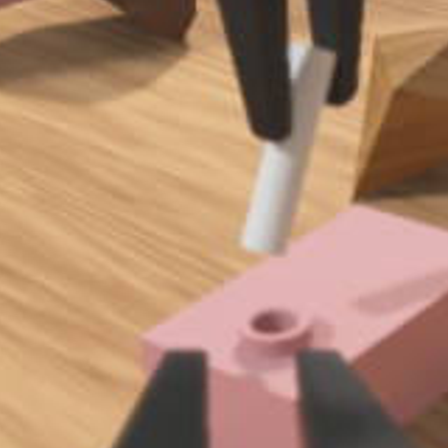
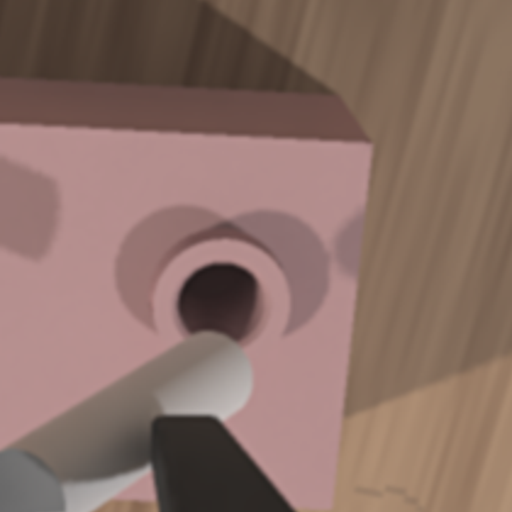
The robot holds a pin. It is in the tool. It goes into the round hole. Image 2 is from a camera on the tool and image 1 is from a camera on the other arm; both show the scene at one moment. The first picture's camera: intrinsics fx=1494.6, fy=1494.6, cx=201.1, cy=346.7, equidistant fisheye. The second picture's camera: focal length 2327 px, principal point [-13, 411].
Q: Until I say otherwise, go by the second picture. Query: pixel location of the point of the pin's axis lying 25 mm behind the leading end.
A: [51, 477]
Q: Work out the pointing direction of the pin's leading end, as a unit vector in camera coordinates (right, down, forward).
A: [0.49, -0.28, 0.83]
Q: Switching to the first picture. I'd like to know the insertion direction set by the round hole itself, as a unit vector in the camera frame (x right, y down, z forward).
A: [0.11, 0.85, 0.51]
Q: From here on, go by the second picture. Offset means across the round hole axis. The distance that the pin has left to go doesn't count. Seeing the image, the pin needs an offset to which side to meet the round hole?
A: The right
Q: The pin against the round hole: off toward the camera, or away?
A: away
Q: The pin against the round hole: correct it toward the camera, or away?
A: toward the camera
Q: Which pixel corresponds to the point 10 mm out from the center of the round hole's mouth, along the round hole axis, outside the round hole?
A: [234, 346]
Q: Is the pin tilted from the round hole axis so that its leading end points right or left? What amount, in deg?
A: right, 27°
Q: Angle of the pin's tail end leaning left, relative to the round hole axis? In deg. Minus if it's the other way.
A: 27
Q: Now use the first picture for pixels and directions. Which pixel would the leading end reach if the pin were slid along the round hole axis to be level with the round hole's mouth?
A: [269, 312]
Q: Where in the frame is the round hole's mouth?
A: [274, 321]
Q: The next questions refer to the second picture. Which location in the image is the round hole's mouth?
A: [221, 305]
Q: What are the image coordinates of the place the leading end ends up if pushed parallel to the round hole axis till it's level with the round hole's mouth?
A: [200, 332]
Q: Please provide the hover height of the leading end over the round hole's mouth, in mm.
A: 9.9 mm
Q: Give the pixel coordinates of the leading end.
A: [211, 374]
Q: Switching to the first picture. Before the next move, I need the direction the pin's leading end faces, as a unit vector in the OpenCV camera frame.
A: [-0.24, 0.96, 0.16]
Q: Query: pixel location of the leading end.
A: [263, 251]
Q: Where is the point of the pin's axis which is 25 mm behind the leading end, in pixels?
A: [306, 78]
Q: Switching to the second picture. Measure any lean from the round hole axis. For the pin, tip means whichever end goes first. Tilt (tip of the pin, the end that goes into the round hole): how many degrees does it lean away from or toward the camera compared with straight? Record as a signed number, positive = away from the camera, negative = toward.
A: 11°
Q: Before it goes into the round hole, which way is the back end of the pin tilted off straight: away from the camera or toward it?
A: The back end is tilted 11° toward the camera.
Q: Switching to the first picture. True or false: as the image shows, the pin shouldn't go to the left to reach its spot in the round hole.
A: True
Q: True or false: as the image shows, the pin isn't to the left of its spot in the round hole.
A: False
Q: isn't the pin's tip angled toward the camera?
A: yes
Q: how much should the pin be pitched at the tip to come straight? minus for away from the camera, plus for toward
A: -22°
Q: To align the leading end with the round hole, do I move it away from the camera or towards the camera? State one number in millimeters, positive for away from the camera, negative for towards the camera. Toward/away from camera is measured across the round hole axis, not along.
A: -2.6
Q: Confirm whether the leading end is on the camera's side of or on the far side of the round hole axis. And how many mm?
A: far side, 2.6 mm
